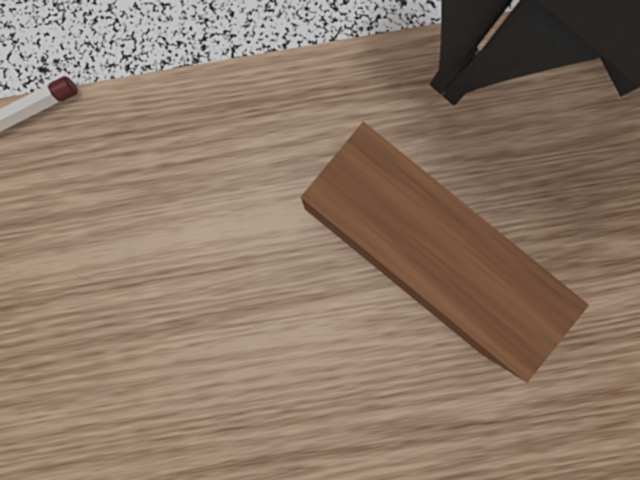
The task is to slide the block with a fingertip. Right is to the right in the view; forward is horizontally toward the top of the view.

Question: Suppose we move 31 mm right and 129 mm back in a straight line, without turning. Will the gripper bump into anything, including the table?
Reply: Yes.
